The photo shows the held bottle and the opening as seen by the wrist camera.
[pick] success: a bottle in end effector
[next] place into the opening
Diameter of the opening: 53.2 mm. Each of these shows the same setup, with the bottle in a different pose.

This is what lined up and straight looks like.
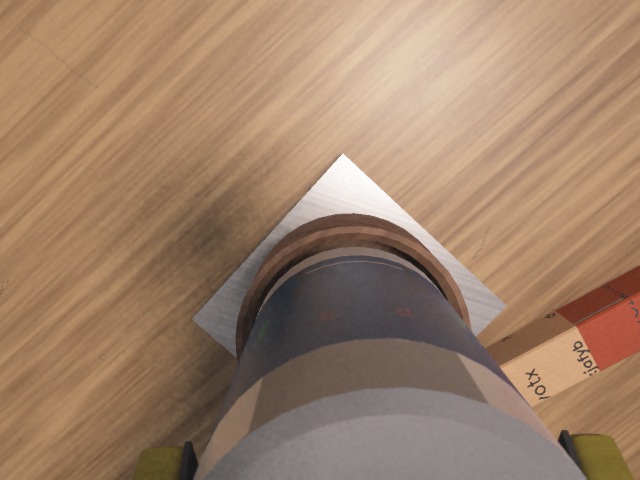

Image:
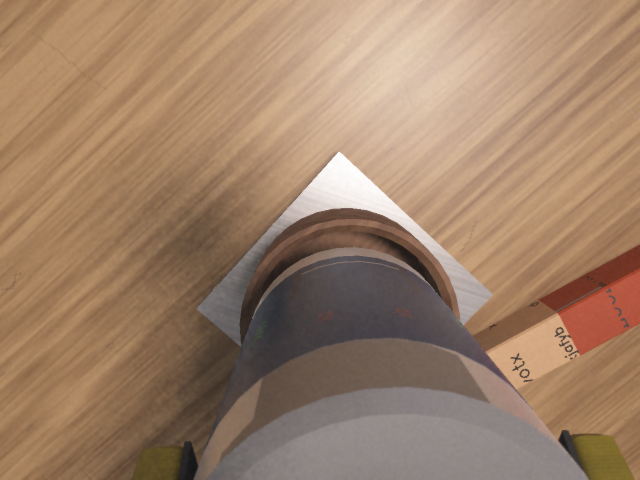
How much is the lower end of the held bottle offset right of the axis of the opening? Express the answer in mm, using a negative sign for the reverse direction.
-1.0
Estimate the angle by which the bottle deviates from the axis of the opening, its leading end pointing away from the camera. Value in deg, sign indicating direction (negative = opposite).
0

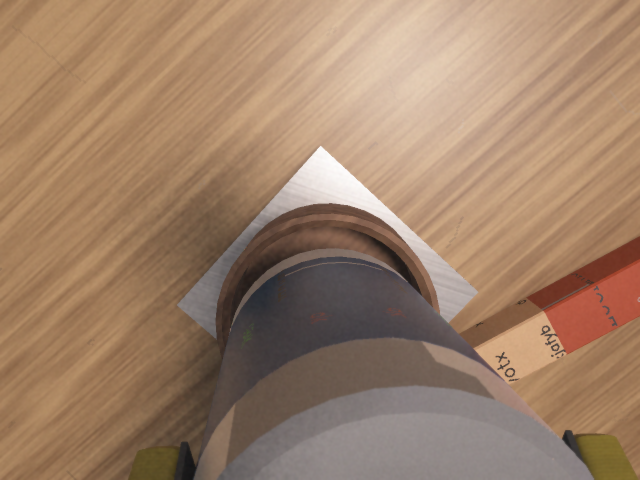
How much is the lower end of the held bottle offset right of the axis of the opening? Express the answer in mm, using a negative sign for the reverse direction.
0.4
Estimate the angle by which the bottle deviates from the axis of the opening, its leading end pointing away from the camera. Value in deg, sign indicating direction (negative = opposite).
0

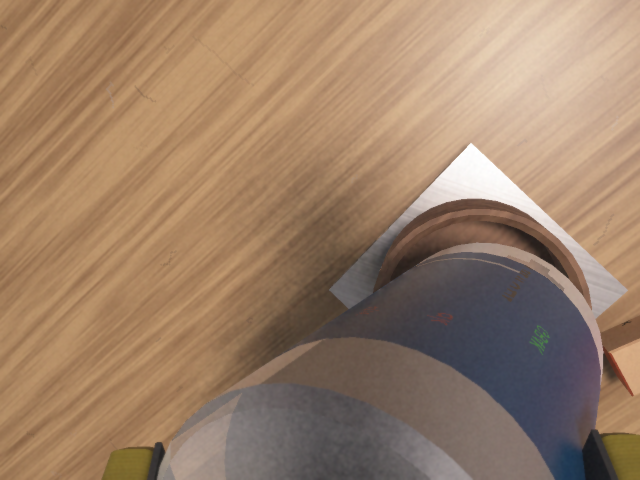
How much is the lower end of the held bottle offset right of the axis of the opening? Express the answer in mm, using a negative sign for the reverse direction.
0.7

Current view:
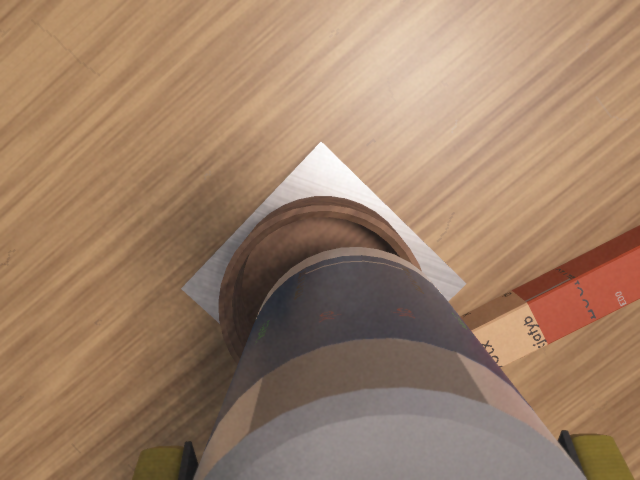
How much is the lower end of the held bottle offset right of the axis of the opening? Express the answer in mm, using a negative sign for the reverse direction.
7.4
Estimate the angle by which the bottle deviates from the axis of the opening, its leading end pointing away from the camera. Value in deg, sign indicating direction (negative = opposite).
0

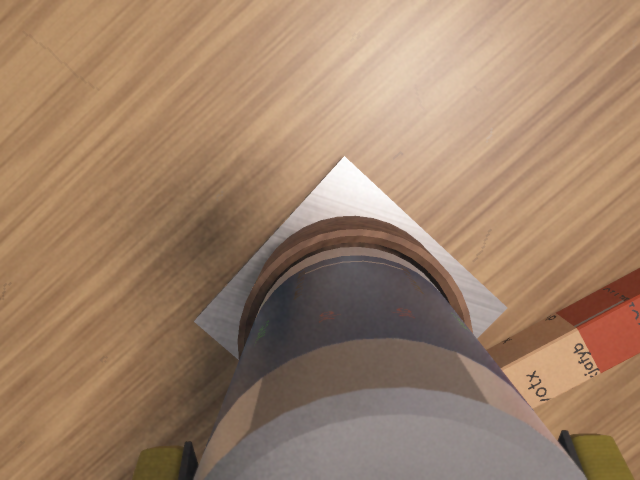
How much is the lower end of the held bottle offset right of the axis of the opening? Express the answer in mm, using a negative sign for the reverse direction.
-0.5
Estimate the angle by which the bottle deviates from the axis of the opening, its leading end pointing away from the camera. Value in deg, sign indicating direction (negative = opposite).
0
